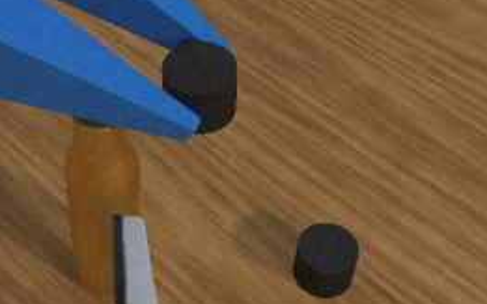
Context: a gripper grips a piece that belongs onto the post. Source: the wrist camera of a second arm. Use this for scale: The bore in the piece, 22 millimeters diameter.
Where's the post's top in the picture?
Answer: x=98, y=109
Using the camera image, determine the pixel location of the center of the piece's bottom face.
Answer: x=199, y=107
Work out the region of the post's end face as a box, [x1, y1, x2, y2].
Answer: [71, 89, 125, 130]
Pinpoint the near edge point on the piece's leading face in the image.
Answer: x=201, y=134
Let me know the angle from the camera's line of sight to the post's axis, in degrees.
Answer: 41
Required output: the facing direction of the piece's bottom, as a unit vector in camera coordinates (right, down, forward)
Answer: [0.10, 0.67, 0.74]
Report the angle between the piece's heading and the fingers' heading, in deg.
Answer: 64
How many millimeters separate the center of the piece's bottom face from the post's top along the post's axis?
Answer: 5.5 mm
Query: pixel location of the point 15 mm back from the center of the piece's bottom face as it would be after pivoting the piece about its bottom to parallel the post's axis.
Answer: x=201, y=78
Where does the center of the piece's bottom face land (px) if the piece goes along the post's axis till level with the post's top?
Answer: x=199, y=117
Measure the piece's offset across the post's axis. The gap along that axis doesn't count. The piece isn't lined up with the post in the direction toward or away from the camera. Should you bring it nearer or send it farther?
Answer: Farther
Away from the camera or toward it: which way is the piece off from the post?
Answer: toward
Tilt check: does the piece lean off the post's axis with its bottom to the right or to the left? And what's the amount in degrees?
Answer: 3° right
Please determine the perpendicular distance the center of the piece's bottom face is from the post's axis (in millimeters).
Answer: 36.0
